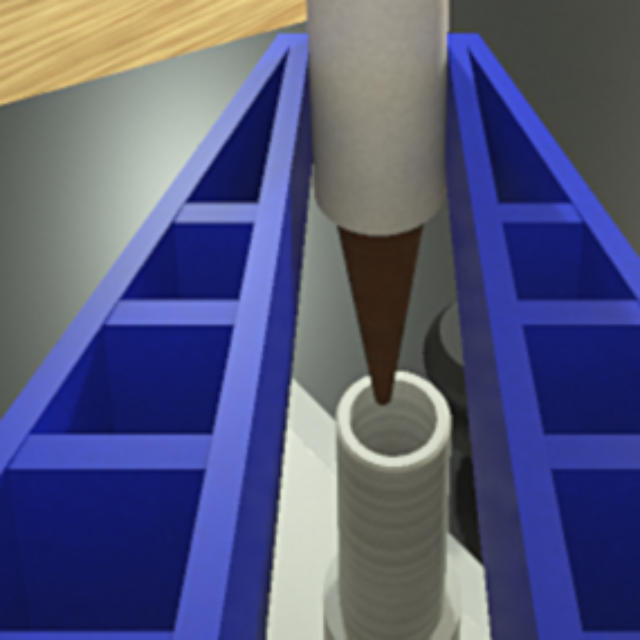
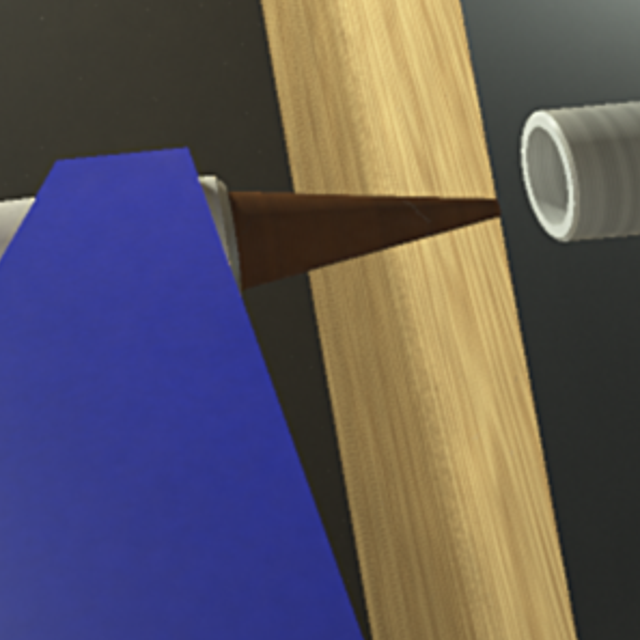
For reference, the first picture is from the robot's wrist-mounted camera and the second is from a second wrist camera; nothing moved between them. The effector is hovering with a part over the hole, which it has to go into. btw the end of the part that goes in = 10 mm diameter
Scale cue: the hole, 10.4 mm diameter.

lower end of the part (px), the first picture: (382, 397)
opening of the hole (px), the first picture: (393, 416)
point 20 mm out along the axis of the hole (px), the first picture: (393, 275)
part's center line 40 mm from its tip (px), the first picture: (378, 88)
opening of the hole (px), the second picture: (546, 175)
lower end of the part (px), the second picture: (496, 207)
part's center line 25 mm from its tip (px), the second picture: (254, 237)
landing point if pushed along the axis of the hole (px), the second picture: (559, 201)
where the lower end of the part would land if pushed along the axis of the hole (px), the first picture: (382, 442)
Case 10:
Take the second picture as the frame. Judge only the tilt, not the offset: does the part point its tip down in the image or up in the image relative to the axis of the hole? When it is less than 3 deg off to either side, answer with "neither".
neither
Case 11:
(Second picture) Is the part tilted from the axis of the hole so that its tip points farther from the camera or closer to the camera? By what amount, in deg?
farther, 1 deg
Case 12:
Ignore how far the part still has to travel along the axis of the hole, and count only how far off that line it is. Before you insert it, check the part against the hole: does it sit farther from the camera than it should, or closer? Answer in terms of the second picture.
Closer
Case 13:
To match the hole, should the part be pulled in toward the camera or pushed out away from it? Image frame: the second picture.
Pushed out
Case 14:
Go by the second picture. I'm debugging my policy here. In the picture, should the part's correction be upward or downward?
Upward
